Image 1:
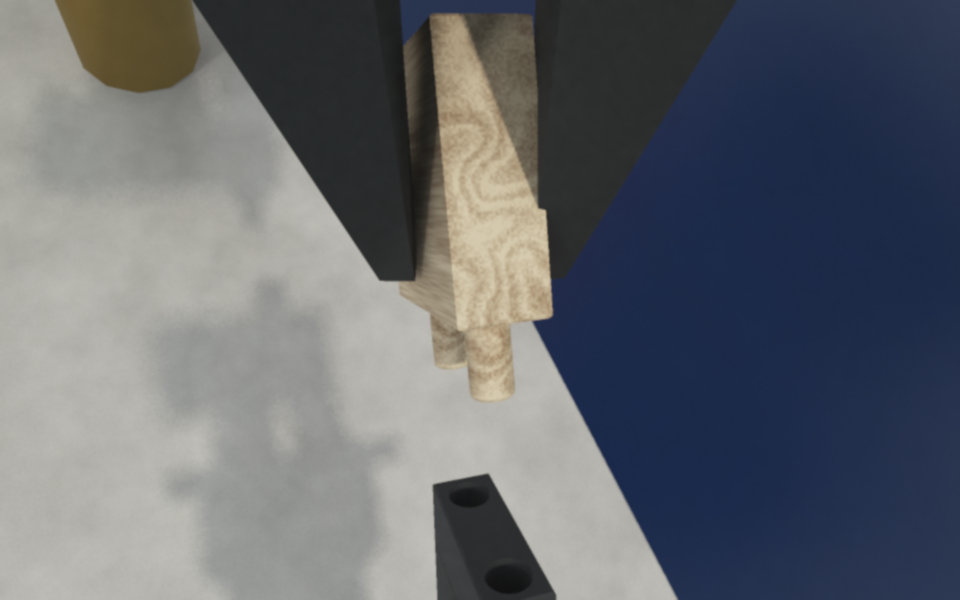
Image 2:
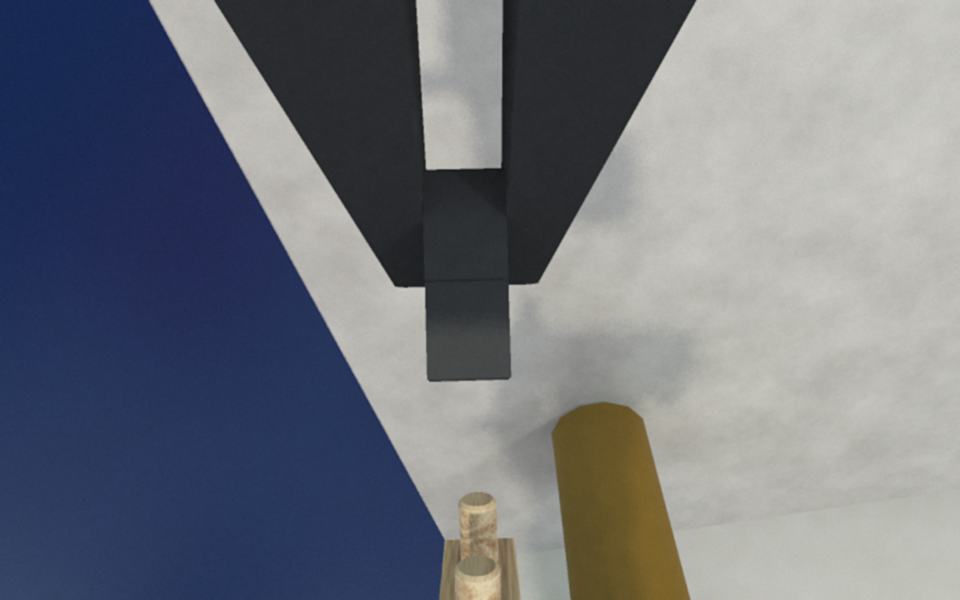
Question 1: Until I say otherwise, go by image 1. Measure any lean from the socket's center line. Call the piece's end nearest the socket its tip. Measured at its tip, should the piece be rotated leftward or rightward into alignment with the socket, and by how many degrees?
Leftward, 4°

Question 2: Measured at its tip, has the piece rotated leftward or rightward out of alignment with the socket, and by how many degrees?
Rightward, 4°

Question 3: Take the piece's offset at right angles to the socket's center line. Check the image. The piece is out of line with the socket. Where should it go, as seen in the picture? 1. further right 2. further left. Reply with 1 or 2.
1

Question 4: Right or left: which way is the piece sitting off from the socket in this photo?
left

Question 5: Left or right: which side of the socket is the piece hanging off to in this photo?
left

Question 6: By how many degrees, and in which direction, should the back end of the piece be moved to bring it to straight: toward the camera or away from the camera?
11°, toward the camera

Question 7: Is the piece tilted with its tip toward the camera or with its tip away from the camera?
It's tilted 11° with its tip toward the camera.

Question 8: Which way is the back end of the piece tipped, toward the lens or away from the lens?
Away from the lens

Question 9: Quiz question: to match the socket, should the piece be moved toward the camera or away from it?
Toward it

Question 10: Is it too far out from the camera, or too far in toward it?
Too far out from the camera, 5.2 mm.
